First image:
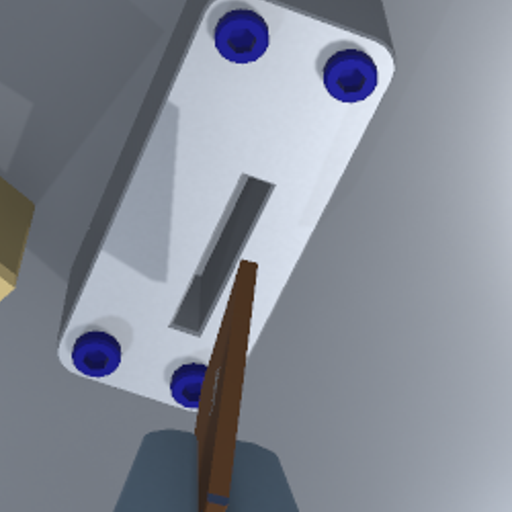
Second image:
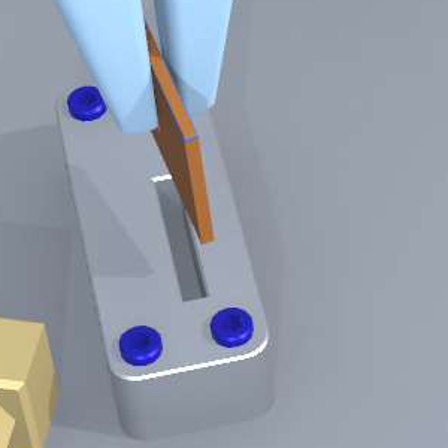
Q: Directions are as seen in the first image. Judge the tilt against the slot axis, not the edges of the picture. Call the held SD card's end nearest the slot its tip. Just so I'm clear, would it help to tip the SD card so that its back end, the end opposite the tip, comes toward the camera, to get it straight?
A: Yes
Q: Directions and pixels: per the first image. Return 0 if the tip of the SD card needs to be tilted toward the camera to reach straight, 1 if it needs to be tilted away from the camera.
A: 1
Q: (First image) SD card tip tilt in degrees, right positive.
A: 6
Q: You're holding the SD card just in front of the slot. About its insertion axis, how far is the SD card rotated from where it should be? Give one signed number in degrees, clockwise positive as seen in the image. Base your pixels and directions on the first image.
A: -10°
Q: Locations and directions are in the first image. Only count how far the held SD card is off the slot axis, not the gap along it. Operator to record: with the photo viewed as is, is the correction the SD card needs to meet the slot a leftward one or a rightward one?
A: Leftward
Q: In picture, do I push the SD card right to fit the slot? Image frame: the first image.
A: No
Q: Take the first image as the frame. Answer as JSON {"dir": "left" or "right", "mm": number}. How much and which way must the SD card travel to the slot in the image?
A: {"dir": "left", "mm": 1.2}
